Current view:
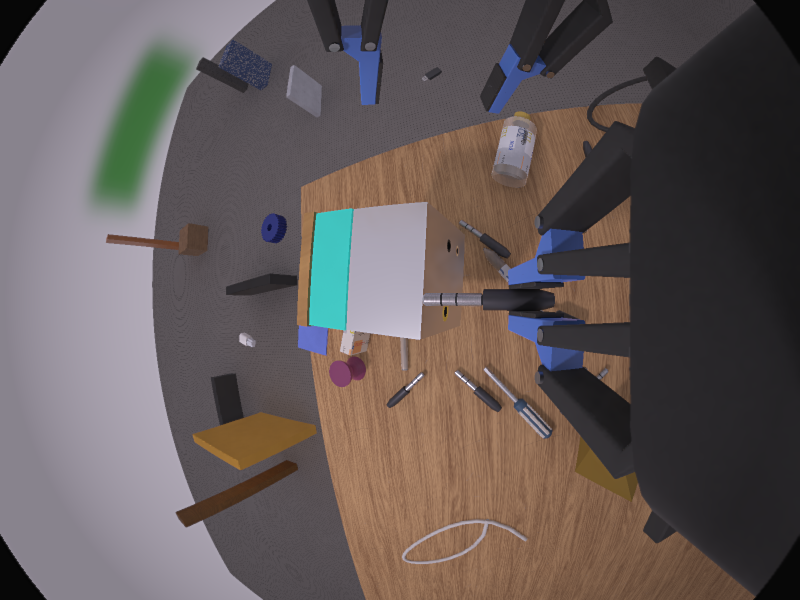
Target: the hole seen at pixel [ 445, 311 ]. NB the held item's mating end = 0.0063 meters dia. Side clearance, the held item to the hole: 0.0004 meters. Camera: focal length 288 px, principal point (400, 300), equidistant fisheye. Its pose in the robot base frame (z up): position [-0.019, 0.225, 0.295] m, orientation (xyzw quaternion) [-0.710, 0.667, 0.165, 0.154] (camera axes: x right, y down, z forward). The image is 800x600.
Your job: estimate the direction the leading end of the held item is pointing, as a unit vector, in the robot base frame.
[-0.06, 0.99, 0.10]

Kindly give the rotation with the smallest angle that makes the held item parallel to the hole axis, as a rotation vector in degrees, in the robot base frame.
[-6, 0, -3]

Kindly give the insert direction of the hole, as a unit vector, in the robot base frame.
[0.00, 1.00, 0.00]

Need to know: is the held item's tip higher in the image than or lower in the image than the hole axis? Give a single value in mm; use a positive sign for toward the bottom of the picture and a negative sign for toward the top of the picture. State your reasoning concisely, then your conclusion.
Leading end at (423, 299), hole at (445, 311)
Gap along the axis ≈ 1.7 mm
Pushed straight in, it lands at (420, 299)
Its miss has a component of 10.4 px toward the top of the picture
Scale that way ≈ 1.73 px/mm
Offset = 10.4 / 1.73 = 6.0 mm
Answer: -6.0

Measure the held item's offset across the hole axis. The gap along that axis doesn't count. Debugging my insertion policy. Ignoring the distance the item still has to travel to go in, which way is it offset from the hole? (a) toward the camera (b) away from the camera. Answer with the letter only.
a

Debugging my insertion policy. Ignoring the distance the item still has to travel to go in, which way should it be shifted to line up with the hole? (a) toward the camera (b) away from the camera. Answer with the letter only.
b

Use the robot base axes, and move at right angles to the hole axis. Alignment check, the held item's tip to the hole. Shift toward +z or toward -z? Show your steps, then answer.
Move toward the bottom of the picture ≈ 6.0 mm, along [-1.00, 0.00, 0.05]
Move further from the camera ≈ 45.3 mm, along [-0.05, 0.00, -1.00]
z: 6.0 × 0.05 + 45.3 × -1.0 = -45.0 mm
Answer: -z

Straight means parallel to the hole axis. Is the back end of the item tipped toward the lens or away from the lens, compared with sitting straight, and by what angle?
Away from the lens, 5°
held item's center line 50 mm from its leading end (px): (524, 300)
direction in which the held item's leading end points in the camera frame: [-0.94, -0.01, 0.35]
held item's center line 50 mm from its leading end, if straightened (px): (524, 306)
